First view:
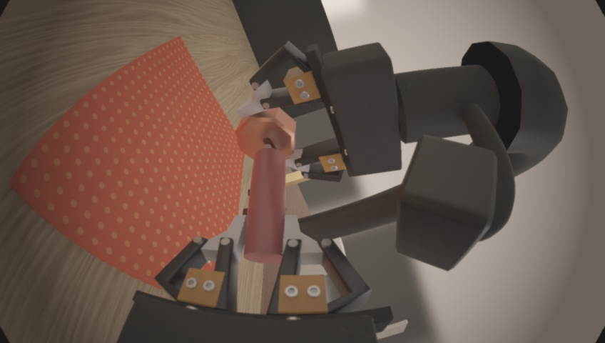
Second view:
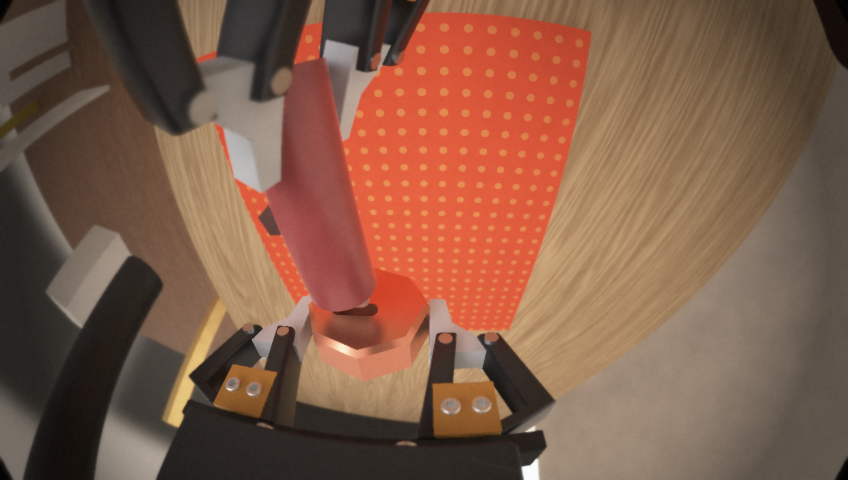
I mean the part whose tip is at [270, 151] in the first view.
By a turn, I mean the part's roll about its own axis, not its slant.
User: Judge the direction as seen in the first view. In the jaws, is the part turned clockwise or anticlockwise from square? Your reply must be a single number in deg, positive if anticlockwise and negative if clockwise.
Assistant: 16

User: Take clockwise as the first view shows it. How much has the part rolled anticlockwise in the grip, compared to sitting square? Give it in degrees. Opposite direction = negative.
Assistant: 16

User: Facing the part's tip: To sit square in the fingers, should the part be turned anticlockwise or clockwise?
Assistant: anticlockwise
